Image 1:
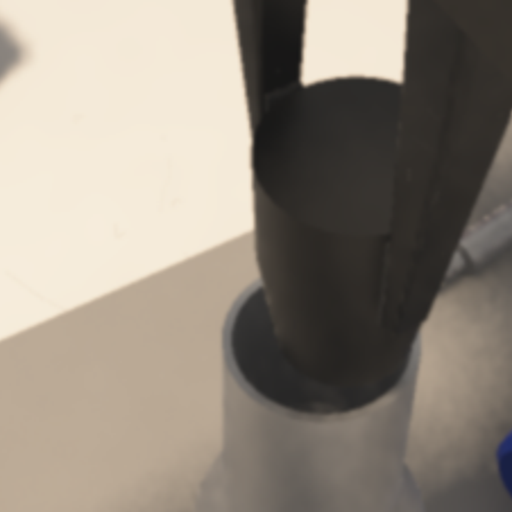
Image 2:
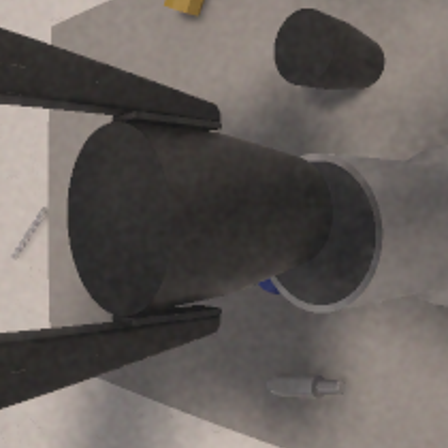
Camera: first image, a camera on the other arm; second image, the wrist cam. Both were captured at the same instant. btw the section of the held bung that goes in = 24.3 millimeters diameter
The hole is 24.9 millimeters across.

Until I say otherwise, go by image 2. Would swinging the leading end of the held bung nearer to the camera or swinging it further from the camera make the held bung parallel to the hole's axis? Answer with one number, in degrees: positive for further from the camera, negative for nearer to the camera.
1
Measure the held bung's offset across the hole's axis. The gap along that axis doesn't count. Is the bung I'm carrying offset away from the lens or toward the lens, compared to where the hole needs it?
It's offset away from the lens.
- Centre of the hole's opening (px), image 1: (321, 339)
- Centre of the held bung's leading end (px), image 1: (344, 331)
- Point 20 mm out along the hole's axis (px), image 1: (327, 247)
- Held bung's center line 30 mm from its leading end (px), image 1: (357, 178)
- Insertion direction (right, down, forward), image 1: [0.02, 0.55, 0.84]
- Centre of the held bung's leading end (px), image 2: (289, 210)
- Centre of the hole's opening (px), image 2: (315, 233)
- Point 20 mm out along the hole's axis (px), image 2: (231, 237)
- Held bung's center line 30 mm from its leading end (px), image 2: (140, 218)
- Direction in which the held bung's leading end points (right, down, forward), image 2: [0.76, -0.04, 0.65]
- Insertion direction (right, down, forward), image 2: [0.75, -0.02, 0.66]
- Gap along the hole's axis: 5.7 mm
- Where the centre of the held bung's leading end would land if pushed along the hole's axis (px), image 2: (311, 210)
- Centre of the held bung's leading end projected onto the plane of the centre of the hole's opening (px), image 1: (342, 356)
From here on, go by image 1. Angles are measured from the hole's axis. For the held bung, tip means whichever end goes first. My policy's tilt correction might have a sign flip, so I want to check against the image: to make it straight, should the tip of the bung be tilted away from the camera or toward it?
The tip should be tilted away from the camera.
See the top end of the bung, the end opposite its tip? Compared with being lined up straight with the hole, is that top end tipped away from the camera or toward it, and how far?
Away from the camera, 2 degrees.
